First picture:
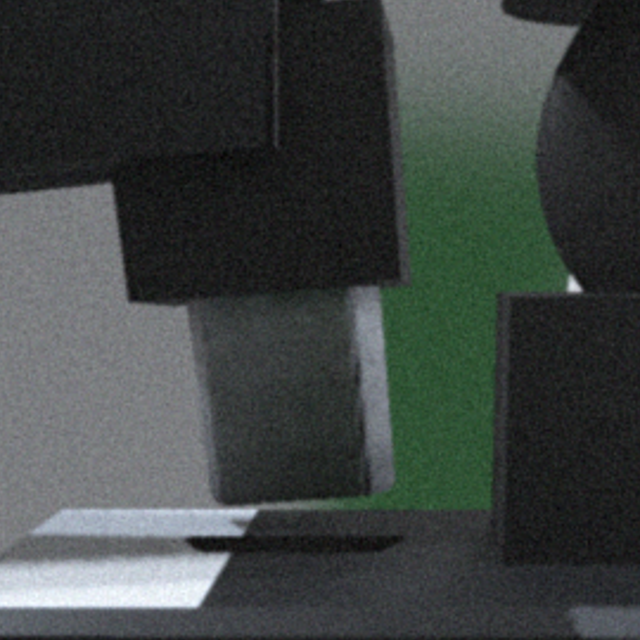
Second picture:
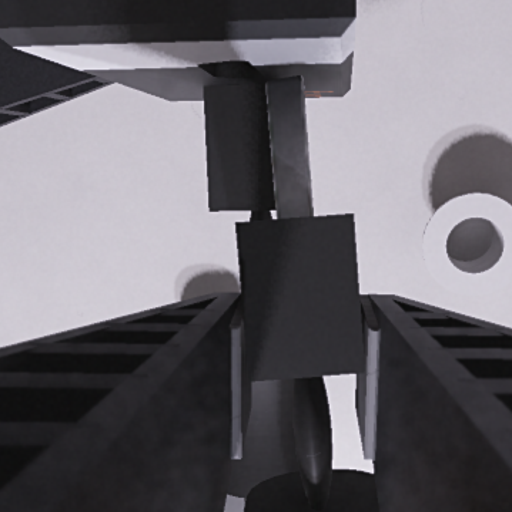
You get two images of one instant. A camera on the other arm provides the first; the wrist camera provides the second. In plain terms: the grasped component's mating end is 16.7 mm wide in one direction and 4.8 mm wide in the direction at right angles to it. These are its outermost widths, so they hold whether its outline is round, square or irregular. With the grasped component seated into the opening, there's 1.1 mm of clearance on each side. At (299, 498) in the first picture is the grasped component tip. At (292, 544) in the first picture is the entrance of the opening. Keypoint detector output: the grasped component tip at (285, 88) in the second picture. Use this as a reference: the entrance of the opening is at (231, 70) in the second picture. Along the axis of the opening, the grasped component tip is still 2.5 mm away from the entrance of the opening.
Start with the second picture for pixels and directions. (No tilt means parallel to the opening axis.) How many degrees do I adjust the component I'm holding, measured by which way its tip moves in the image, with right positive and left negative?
3.0°

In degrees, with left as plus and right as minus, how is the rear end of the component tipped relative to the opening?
-3.0°

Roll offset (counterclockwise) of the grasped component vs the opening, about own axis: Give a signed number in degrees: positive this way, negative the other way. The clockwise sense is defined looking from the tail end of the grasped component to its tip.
-3.0

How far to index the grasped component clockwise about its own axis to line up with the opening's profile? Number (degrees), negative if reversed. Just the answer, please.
-3.0

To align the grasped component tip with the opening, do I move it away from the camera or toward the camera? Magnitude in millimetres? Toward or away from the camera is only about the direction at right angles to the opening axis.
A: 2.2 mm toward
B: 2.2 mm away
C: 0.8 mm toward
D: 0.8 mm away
D

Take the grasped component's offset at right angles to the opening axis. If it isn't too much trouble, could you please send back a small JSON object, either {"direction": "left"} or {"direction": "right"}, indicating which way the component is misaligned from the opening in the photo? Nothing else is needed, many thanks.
{"direction": "right"}

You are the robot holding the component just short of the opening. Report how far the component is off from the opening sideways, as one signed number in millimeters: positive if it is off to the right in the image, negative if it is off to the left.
+7.1 mm

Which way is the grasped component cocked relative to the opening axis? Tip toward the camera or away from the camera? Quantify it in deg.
Away, 4.8°

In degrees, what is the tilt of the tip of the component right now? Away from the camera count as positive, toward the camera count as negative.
+4.8°
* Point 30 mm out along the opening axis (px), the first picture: (278, 149)
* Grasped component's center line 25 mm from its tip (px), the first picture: (268, 193)
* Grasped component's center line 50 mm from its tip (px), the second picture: (314, 452)
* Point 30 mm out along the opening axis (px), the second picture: (240, 292)
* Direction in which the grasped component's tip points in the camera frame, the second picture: [-0.08, -0.99, -0.11]
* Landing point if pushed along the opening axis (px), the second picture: (285, 69)
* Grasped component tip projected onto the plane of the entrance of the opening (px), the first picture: (300, 525)
